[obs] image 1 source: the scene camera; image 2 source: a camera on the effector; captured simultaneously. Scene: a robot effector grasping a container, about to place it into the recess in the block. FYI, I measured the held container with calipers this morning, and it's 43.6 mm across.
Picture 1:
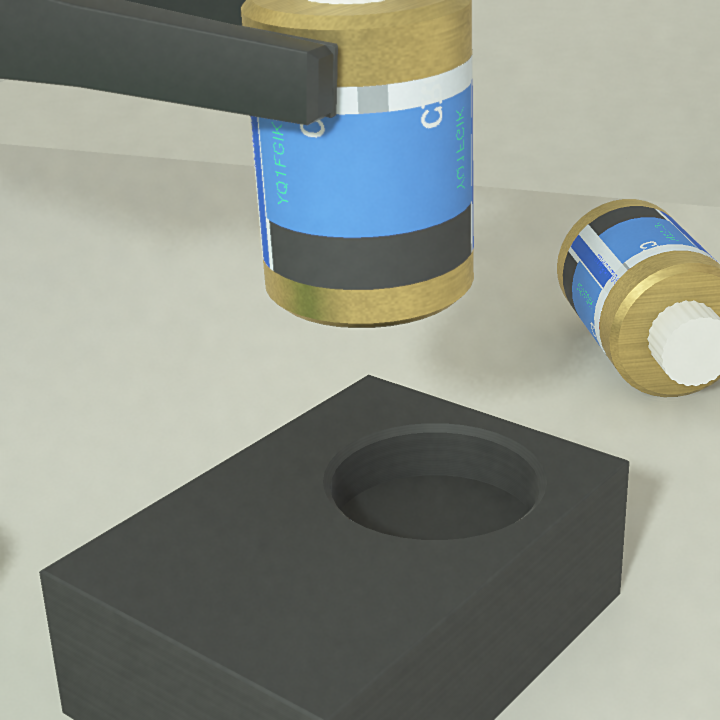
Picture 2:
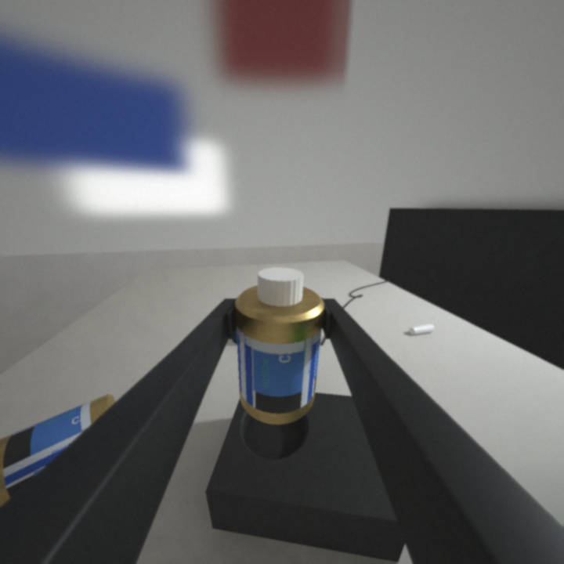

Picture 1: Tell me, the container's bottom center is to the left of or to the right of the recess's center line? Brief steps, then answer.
Bottom at (369, 286), recess at (434, 477)
Gap along the axis ≈ 43.9 mm
Pushed straight in, it lands at (374, 466)
Its miss has a component of 59.4 px to the left
Scale that way ≈ 4.5 px/mm
Offset = 59.4 / 4.5 = 13.2 mm
So: left

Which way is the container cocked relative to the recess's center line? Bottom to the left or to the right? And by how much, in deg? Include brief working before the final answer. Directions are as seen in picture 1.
Bottom at (369, 286)
50 mm back along its center line: (358, 49)
If it were straight, that would be at (362, 47)
The difference has a component of 4.1 px to the left
At about 5.19 px/mm, that's 4.1 / 5.19 = 0.8 mm
Its upper end leans asin(0.8 / 50) = 1° that way, so its bottom points to the right
So: right, 1°

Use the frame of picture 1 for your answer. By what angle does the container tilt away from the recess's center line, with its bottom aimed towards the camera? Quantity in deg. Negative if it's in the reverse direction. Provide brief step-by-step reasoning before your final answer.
Bottom at (369, 286)
50 mm back along its center line: (358, 49)
If it were straight, that would be at (362, 47)
The difference has a component of 1.6 px nearer to the camera
At about 1.2 px/mm, that's 1.6 / 1.2 = 1.3 mm
Its upper end leans asin(1.3 / 50) = 1° that way, so its bottom points further from the camera
So: -1

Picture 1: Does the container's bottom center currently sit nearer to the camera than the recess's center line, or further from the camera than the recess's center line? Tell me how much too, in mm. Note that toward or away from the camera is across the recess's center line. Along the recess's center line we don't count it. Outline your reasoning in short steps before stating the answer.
Picture 1: bottom at (369, 286), recess at (434, 477)
Picture 2: bottom at (277, 391), recess at (274, 422)
Let g be the gap along the axis, d the offset away from picture 1's camera, and s the offset to the right in picture 1
s ≈ -13.2 mm
In picture 1 it looks 39.9 mm out along the axis: 0.85 g + 0.52 d + 0.01 s = 39.9
In picture 2 it looks 1.8 mm across the axis (right is positive): -0.89 d - 0.46 s = 1.8
Solving: g = 44.2 mm, d = 4.8 mm
So: further, 4.8 mm
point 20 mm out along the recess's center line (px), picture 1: (434, 397)
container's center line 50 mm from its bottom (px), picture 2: (279, 316)
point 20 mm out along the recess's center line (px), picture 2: (274, 401)
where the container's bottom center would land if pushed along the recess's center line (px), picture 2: (277, 442)

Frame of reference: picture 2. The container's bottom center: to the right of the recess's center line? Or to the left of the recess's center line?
right

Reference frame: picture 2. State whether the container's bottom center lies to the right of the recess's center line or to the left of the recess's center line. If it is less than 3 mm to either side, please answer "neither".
neither
